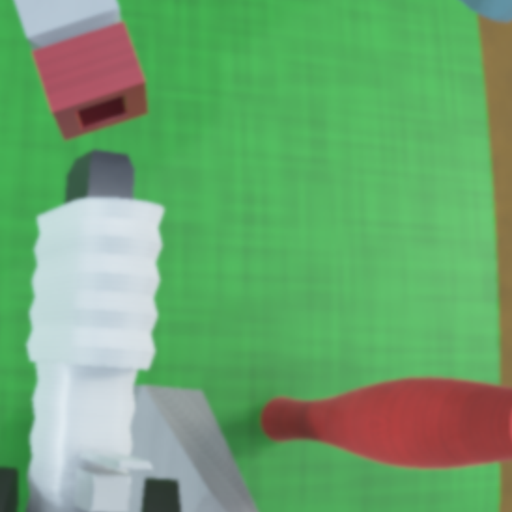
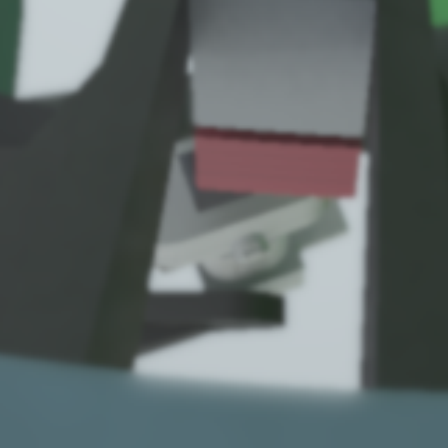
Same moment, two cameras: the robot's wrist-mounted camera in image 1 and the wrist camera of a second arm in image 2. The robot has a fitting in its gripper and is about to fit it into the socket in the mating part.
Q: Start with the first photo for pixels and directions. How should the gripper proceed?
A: Tilt the fitting's tail end 22 degrees to the right, pivoting on its tip. Roll it 24 degrees anticlockwise, as seen from its tail end. Shift the fitting 1.5 mm to the right and 4.5 mm further from the camera. Then guide it straight in.
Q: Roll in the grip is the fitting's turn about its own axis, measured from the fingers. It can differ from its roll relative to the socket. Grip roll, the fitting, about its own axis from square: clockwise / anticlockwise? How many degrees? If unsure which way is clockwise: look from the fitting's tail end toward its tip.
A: 22 degrees clockwise
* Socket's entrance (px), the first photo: (102, 113)
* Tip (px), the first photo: (101, 156)
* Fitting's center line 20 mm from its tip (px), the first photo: (86, 368)
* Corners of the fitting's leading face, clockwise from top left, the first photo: (75, 158), (93, 148), (127, 154), (108, 163)
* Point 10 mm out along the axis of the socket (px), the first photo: (134, 206)
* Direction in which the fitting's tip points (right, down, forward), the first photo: [0.07, -0.99, 0.13]
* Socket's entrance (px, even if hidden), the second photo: (281, 143)
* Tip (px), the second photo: (224, 161)
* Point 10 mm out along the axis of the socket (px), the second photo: (278, 214)
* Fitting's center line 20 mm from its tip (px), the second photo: (234, 209)
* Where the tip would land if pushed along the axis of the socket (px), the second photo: (223, 122)
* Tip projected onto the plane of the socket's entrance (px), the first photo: (84, 106)
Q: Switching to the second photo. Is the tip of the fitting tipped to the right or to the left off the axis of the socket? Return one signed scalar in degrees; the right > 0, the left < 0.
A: -2
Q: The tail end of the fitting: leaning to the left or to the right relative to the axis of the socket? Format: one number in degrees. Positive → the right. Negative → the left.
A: 2
